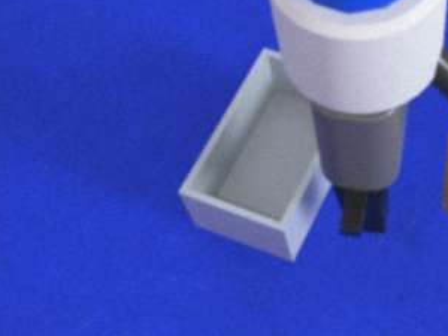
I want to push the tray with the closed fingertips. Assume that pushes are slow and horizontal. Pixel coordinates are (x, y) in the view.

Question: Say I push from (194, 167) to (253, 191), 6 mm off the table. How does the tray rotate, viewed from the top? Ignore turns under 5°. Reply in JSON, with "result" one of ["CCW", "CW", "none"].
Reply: {"result": "CCW"}
